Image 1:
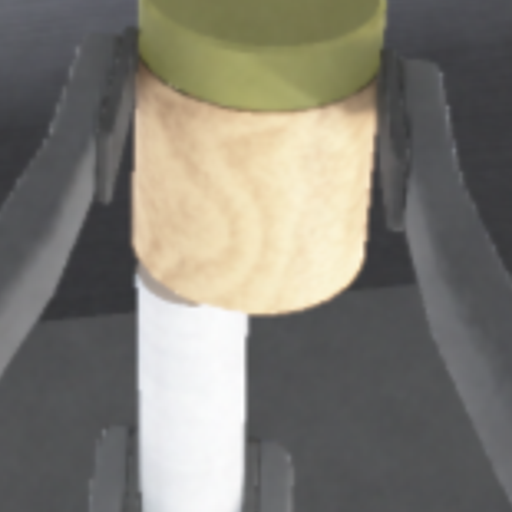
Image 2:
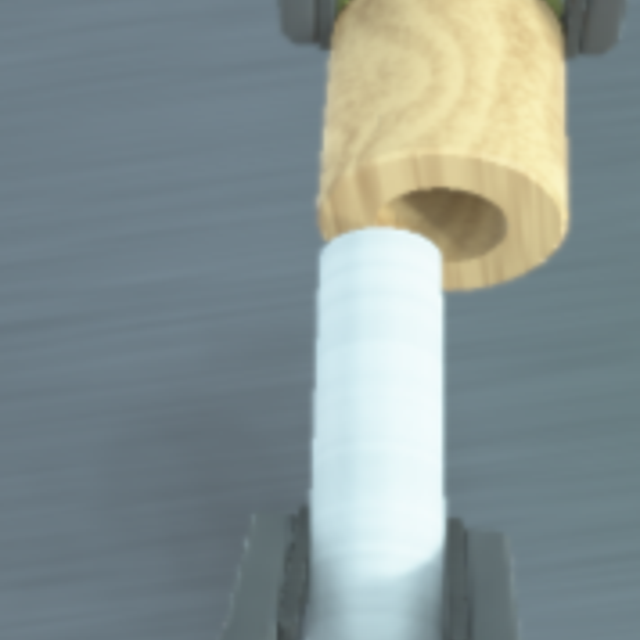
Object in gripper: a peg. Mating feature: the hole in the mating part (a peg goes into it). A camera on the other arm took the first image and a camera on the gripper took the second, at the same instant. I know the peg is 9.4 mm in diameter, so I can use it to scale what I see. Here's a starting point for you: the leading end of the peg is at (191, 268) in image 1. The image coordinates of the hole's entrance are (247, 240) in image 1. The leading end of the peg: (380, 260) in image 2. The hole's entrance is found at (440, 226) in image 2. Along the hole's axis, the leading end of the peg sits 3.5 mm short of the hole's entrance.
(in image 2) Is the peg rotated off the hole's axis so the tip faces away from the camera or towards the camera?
towards

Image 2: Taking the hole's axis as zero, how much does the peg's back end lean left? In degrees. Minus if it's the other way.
-2

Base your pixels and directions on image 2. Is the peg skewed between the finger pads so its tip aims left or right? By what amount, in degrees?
left, 3 deg

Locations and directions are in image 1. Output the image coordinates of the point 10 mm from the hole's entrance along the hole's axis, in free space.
(241, 335)

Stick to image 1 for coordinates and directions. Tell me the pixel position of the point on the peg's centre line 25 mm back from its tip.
(191, 485)

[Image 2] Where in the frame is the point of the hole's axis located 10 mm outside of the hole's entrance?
(437, 335)

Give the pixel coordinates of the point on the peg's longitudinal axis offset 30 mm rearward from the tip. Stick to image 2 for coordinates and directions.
(375, 636)

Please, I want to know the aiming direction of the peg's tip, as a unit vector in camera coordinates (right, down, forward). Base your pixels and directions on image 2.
[0.07, -0.85, 0.52]

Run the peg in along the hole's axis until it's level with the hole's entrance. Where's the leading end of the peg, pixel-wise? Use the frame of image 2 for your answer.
(382, 224)

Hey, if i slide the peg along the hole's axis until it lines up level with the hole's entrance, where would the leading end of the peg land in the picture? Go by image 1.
(193, 235)

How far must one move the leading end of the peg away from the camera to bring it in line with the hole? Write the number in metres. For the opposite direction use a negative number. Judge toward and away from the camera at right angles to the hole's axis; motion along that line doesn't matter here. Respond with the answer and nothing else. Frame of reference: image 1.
-0.0001
